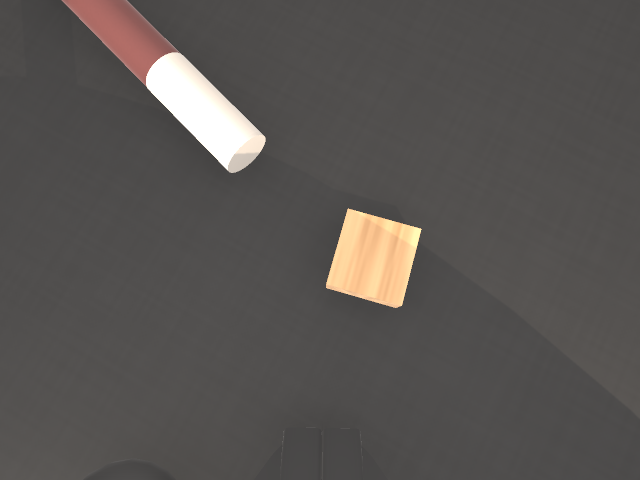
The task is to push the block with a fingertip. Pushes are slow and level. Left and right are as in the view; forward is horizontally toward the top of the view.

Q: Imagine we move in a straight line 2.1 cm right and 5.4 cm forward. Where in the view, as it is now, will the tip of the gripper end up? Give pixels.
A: (389, 261)

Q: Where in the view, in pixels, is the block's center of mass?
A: (372, 259)

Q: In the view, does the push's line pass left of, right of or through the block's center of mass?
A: Right of it

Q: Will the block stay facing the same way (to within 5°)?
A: No

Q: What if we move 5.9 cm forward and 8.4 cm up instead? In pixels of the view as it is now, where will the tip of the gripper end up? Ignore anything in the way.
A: (320, 138)
